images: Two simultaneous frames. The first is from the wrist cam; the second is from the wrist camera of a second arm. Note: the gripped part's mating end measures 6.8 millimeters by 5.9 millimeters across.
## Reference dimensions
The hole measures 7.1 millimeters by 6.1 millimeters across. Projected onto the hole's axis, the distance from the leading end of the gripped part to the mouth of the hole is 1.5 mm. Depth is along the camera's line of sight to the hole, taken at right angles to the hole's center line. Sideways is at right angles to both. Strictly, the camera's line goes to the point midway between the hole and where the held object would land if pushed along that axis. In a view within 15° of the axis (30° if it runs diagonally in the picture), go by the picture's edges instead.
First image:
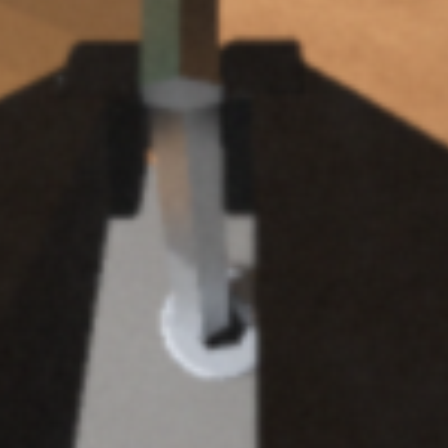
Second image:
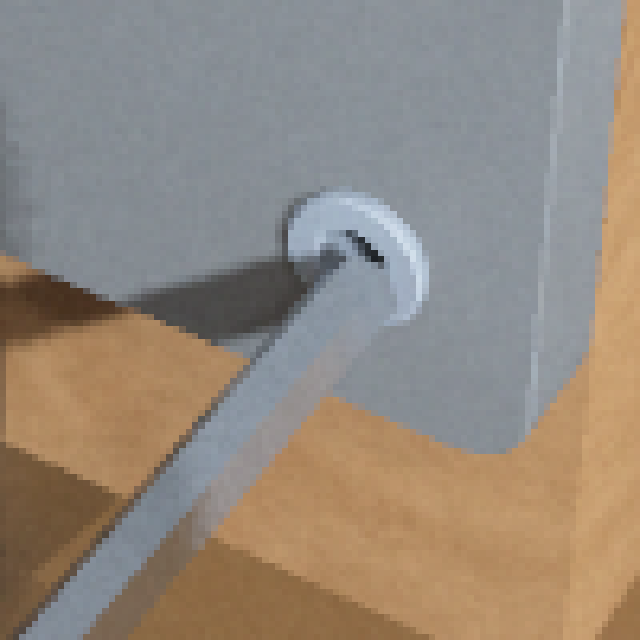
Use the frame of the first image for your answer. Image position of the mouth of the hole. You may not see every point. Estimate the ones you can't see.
[221, 320]
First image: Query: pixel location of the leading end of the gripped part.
[202, 310]
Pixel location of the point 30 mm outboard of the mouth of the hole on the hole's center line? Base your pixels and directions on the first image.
[221, 240]
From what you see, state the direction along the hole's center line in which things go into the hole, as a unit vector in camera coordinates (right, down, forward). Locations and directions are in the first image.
[-0.01, 0.49, 0.87]
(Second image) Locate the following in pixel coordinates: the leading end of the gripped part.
[365, 284]
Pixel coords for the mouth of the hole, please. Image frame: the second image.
[351, 264]
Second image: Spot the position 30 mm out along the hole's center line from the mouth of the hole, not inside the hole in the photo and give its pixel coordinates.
[157, 489]
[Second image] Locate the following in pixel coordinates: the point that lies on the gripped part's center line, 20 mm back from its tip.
[241, 431]
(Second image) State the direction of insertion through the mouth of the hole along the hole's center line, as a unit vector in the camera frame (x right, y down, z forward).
[0.49, -0.42, 0.77]
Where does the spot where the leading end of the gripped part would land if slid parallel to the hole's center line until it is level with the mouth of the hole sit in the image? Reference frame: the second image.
[374, 273]
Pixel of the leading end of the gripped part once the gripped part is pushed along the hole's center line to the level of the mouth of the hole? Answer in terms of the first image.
[202, 314]
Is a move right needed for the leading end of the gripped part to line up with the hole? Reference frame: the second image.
no
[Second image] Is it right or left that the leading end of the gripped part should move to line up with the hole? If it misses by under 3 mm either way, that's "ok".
ok
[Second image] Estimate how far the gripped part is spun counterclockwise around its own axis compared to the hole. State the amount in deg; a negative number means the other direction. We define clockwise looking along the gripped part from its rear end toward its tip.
21
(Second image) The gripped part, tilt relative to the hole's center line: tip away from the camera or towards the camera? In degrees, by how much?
1° away
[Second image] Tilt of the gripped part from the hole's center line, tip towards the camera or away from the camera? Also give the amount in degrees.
1° away
